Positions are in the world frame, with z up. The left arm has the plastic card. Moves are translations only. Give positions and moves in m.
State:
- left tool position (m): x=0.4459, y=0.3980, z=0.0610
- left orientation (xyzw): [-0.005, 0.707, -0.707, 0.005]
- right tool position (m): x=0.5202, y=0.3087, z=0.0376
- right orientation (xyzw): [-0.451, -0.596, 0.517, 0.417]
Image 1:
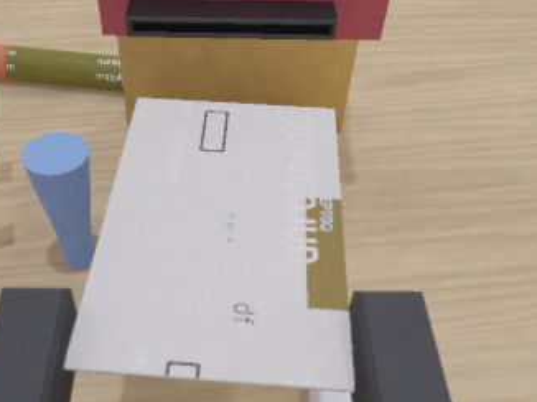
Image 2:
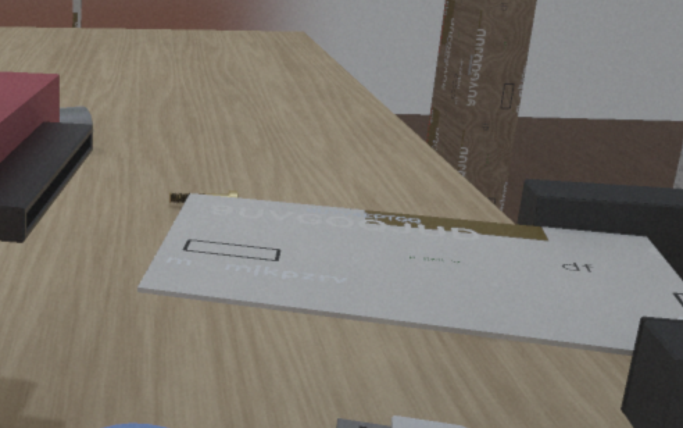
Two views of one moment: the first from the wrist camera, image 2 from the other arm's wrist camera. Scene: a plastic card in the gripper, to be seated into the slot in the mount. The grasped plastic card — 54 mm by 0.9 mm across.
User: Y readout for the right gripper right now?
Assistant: 0.3087 m
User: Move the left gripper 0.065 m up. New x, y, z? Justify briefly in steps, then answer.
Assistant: Now at x=0.4459, y=0.3980, z=0.0610
Move by x=0.0000, y=0.0000, z=0.0650
x: 0.4459 + 0.0000 = 0.4459
y: 0.3980 + 0.0000 = 0.3980
z: 0.0610 + 0.0650 = 0.1260
Answer: x=0.4459, y=0.3980, z=0.1260
